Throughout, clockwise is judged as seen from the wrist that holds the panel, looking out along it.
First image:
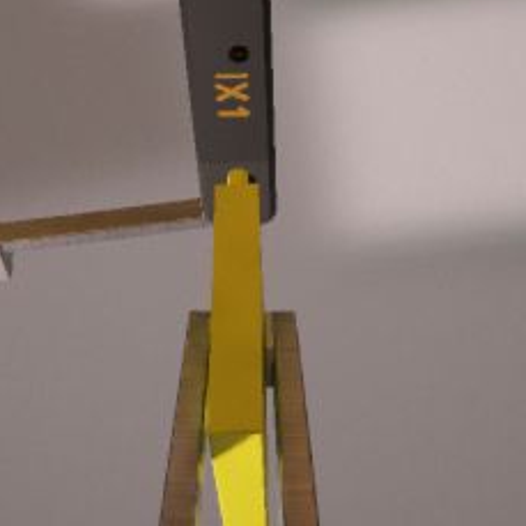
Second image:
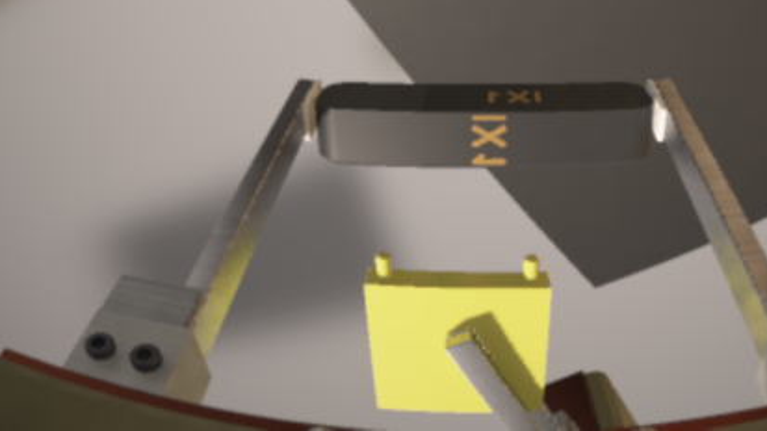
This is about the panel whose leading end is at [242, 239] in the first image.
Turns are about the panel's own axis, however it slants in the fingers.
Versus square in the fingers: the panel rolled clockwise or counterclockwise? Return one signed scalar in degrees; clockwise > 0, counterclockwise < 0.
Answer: -3
